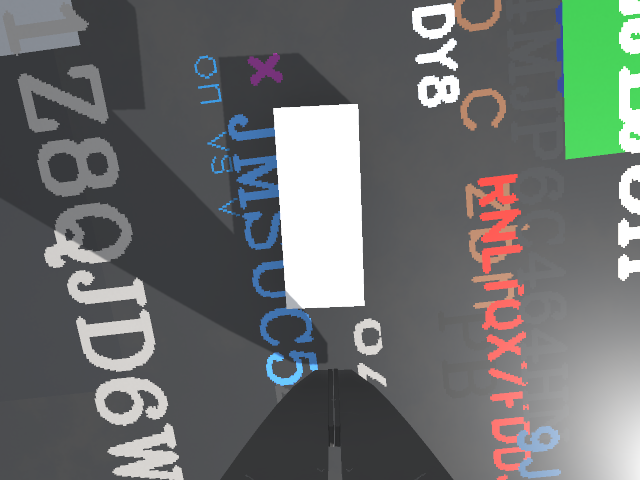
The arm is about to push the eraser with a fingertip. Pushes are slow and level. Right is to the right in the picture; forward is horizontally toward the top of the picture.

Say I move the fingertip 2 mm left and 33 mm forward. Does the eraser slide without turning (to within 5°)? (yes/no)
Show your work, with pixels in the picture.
The push goes from (333, 377) to (325, 265).
In the picture, it goes mostly up.
The center of mass is at (321, 207).
The push's line passes through the center of mass.
Pushing up, through the center of mass, slides it with almost no turn.
Answer: yes
